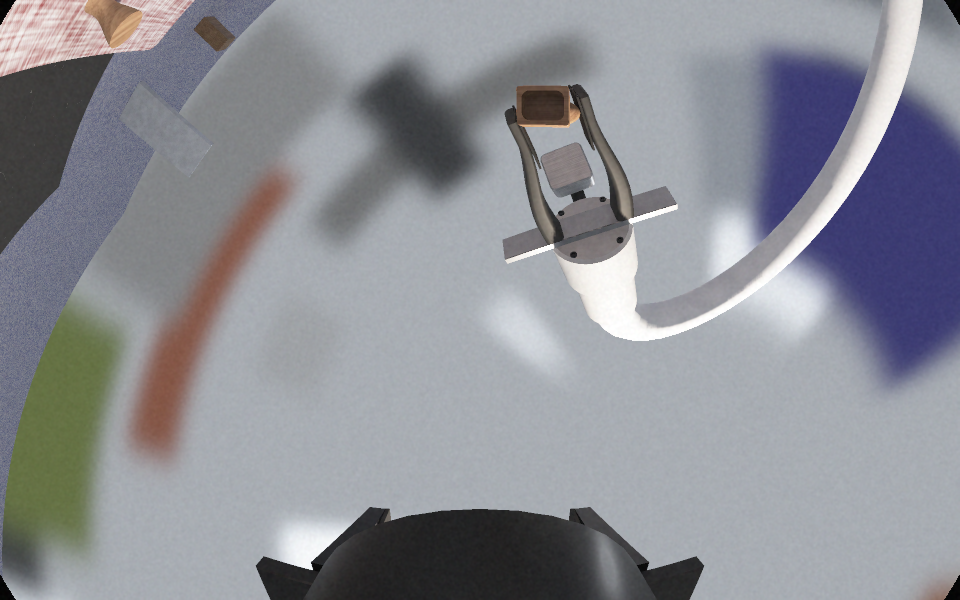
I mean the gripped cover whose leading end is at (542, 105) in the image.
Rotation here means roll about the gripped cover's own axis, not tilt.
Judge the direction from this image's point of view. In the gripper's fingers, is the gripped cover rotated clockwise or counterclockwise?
clockwise
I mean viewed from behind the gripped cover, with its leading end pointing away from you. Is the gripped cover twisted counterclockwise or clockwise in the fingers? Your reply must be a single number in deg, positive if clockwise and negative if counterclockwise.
-22
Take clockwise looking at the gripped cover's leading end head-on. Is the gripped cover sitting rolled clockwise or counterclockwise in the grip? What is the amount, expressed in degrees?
22 deg clockwise
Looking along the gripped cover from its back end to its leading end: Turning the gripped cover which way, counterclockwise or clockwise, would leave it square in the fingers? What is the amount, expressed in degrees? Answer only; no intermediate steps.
22 deg clockwise
